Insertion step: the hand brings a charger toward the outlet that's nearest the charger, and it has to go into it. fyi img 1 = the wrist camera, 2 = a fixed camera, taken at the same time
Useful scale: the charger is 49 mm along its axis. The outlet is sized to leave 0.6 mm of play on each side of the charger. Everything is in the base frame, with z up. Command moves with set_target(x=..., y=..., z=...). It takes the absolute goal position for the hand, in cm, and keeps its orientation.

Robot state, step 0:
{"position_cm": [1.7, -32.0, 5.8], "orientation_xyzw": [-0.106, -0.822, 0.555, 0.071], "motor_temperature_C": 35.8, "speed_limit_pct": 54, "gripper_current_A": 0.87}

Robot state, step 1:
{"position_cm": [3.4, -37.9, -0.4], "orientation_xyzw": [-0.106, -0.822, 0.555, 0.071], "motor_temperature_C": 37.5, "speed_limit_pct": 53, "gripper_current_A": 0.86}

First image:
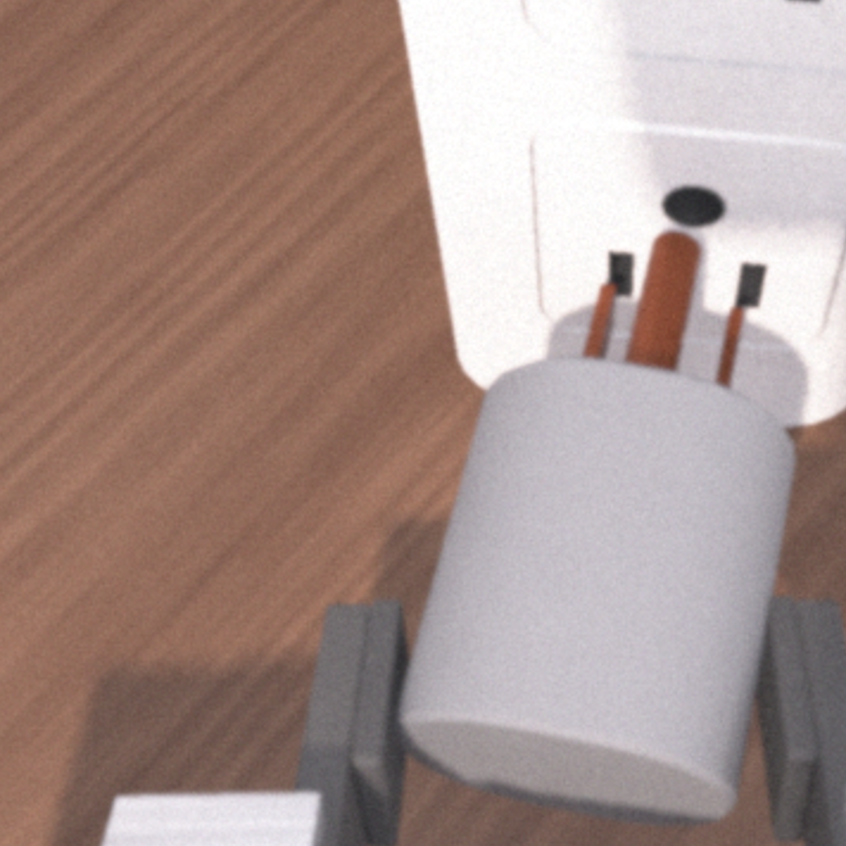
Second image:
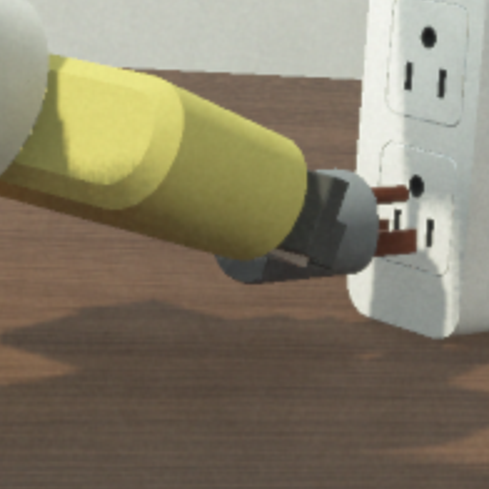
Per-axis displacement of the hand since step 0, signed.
[1.7, -5.9, -6.2]
